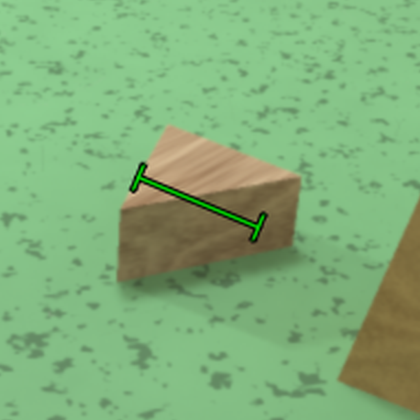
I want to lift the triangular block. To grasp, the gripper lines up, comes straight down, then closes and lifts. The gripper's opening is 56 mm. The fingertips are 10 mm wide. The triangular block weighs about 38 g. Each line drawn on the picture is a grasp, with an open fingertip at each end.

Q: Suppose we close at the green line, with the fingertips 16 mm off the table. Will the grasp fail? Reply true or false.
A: false
